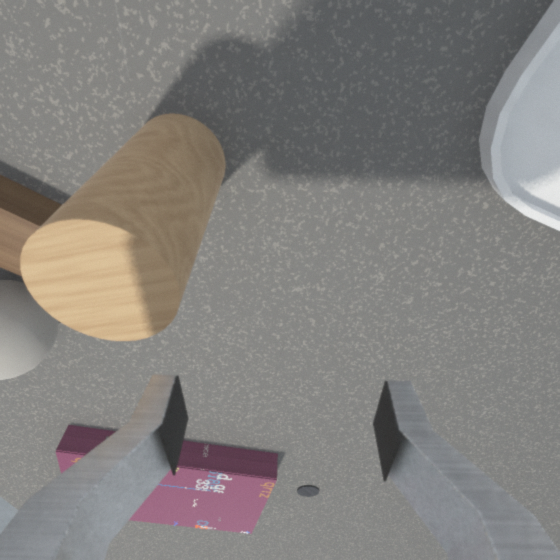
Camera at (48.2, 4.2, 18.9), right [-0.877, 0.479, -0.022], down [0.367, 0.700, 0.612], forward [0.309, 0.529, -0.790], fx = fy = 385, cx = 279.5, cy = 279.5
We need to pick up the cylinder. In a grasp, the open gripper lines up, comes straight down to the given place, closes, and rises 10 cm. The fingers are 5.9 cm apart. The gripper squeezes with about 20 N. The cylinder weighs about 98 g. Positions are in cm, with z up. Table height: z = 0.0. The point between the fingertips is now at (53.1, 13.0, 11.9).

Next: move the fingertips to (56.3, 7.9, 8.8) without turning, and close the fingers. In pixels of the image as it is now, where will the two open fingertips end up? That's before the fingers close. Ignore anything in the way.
(28, 259) and (210, 263)

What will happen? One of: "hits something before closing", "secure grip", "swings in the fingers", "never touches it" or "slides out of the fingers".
secure grip

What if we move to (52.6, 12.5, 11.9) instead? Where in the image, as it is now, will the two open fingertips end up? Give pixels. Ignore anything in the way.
(187, 384) and (389, 389)

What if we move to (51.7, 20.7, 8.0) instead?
(323, 407) and (446, 411)

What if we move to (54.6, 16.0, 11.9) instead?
(201, 454) and (366, 459)

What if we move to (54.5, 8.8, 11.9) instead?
(41, 324) and (270, 330)

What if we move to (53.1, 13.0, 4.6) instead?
(219, 260) and (349, 263)

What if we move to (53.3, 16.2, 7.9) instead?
(245, 360) and (382, 364)

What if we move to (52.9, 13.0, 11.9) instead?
(188, 396) and (383, 401)
